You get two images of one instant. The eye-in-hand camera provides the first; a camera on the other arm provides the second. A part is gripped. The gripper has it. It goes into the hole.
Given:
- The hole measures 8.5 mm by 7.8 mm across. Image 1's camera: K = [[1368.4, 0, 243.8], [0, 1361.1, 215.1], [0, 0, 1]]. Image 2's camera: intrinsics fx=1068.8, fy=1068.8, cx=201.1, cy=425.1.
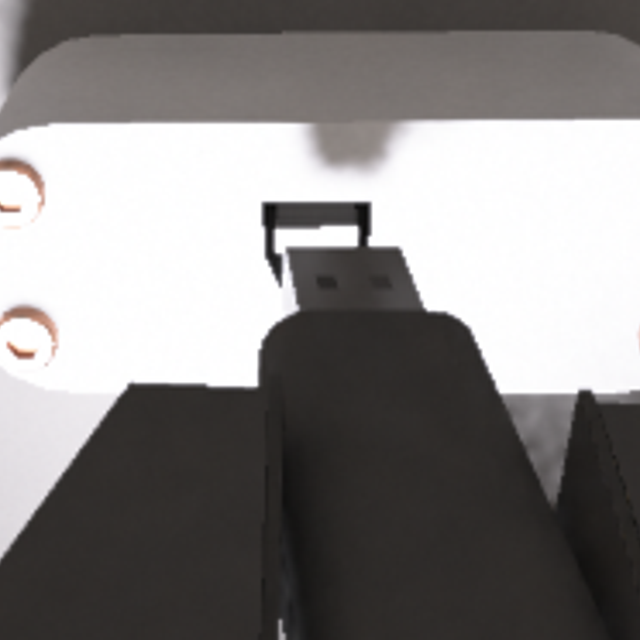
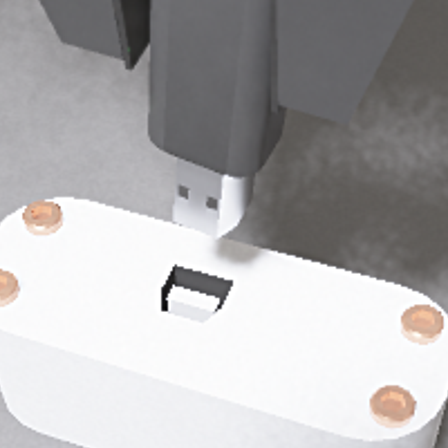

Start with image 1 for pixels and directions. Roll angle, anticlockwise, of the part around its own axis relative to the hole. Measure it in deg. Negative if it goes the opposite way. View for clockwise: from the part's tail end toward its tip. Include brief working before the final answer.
Across its tip, its midline runs from (281, 292) to (396, 292)
Matched to the hole, that would run from (281, 295) to (396, 289)
So it's rolled about 3° clockwise
Final answer: -3

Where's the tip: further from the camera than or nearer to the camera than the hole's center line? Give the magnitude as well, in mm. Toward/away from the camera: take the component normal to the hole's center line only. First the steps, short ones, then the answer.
Image 1: tip at (339, 292), hole at (316, 245)
Image 2: tip at (208, 210), hole at (193, 294)
Let g be the gap along the axis, d the offset away from image 1's camera, and s the offset to the right in image 1
s ≈ 1.5 mm
In image 1 it looks 3.3 mm out along the axis: 0.43 g + 0.9 d - 0.01 s = 3.3
In image 2 it looks 9.7 mm out along the axis: 0.64 g - 0.71 d - 0.29 s = 9.7
Solving: g = 13.0 mm, d = -2.5 mm
Final answer: Nearer, 2.5 mm

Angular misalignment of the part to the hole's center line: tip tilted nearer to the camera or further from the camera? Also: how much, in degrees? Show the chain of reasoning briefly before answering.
If it were straight, the part would be seen about 28° from end-on
It's seen about 28° from end-on
Its tail end leans 28 - 28 = 0°
Final answer: 0°

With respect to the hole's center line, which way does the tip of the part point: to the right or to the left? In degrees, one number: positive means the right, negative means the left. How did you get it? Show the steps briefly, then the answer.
Tip at (339, 292)
30 mm back along its center line: (416, 570)
If it were straight, that would be at (355, 574)
The difference has a component of 61.4 px to the right
At about 20.42 px/mm, that's 61.4 / 20.42 = 3.0 mm
Its tail end leans asin(3.0 / 30) = 6° that way, so its tip points to the left
Final answer: -6

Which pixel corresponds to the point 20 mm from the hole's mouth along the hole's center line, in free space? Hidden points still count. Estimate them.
(320, 377)

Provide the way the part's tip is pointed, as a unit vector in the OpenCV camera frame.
[-0.06, -0.41, 0.91]

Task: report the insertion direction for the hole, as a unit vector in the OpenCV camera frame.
[0.04, -0.41, 0.91]

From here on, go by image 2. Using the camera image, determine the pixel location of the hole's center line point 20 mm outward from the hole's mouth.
(185, 179)

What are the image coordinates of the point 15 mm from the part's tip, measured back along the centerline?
(217, 113)

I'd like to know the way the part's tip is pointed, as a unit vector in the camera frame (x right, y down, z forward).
[-0.06, 0.51, 0.86]

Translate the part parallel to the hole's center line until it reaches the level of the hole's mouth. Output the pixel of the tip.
(211, 282)

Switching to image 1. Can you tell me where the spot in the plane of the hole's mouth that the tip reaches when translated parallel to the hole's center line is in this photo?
(334, 215)

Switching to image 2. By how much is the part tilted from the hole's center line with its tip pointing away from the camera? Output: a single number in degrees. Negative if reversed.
2

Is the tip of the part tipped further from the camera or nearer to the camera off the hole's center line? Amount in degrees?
Further, 2°

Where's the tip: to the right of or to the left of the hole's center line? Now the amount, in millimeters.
Right, 2.4 mm

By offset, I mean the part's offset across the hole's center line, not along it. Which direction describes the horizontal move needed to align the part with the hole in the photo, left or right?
Left
